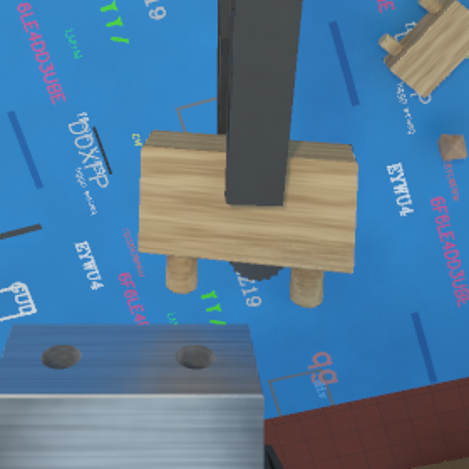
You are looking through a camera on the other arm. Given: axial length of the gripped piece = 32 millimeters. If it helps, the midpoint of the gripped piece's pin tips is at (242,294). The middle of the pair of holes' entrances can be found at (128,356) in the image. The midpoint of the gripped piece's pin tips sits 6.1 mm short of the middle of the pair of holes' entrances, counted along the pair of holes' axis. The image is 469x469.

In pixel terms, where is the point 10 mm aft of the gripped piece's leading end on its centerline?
(244,248)

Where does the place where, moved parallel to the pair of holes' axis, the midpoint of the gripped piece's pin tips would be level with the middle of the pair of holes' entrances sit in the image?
(242,321)

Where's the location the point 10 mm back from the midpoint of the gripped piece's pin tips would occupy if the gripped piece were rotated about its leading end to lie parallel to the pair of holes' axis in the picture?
(243,248)

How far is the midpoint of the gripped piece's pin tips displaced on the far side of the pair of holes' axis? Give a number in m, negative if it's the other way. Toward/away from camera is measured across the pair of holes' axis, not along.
0.0131

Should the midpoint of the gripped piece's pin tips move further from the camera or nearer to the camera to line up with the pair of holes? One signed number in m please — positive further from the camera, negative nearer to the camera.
-0.0131

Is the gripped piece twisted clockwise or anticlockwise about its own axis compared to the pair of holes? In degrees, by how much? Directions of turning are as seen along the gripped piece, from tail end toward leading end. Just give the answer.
9° clockwise

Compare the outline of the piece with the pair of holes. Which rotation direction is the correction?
Counterclockwise

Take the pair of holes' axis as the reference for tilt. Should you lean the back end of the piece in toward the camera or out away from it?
toward

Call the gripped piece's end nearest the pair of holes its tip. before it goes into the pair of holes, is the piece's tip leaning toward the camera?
yes

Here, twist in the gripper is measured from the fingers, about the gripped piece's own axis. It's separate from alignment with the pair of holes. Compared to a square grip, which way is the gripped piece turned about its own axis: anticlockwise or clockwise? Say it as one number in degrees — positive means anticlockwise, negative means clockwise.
-9

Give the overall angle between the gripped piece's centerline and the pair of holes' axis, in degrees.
3
